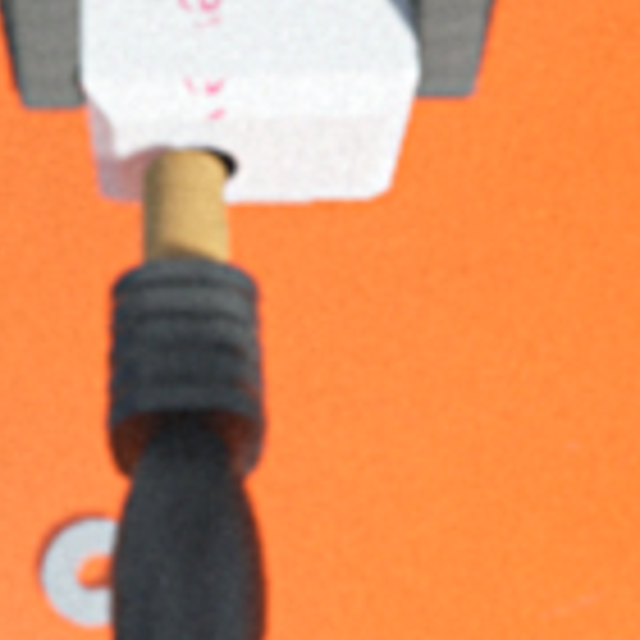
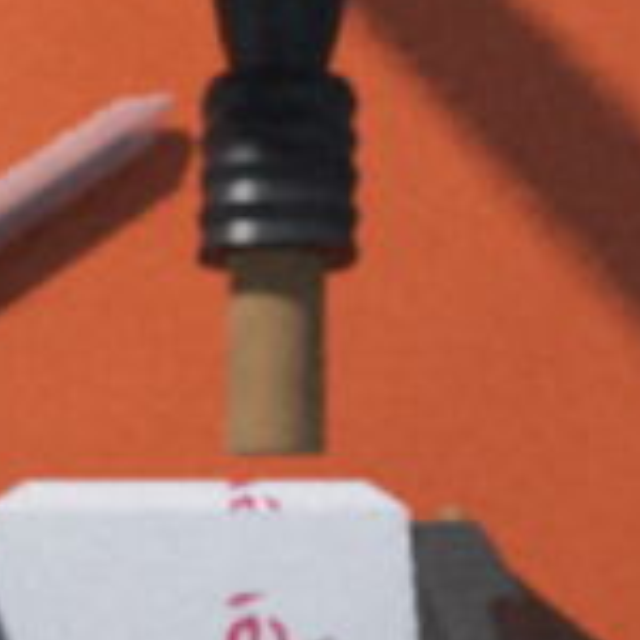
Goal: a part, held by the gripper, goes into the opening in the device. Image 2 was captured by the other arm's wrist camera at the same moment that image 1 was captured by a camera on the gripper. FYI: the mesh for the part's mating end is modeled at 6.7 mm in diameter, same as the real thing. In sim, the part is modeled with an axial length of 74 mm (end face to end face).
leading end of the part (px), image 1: x=183, y=177
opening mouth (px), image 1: x=196, y=168
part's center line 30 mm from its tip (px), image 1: x=187, y=508
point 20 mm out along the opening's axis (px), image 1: x=205, y=392
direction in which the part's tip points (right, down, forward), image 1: [-0.01, -0.81, 0.59]
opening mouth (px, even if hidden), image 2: x=257, y=508
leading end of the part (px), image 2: x=276, y=454
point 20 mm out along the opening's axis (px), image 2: x=251, y=242
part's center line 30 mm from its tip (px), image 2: x=278, y=35
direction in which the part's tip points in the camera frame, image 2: [-0.02, 0.97, -0.25]
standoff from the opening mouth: 2.8 mm
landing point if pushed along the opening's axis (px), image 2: x=277, y=497
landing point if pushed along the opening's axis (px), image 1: x=182, y=147
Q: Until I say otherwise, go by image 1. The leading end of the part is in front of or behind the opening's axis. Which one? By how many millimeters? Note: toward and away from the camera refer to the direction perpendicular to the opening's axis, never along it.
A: in front, 3.2 mm
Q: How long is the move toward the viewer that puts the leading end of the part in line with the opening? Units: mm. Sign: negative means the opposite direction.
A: -3.2
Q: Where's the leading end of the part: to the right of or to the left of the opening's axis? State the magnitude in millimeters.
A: left, 1.1 mm
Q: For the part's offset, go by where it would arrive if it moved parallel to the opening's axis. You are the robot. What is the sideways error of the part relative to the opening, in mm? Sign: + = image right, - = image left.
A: -1.1 mm
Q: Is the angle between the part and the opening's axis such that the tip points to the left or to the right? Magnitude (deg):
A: right, 1.0 degrees
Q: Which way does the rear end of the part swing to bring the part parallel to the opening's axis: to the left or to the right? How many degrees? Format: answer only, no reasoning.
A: right, 1.0 degrees
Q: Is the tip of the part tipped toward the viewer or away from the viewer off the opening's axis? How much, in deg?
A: away, 12.4 degrees
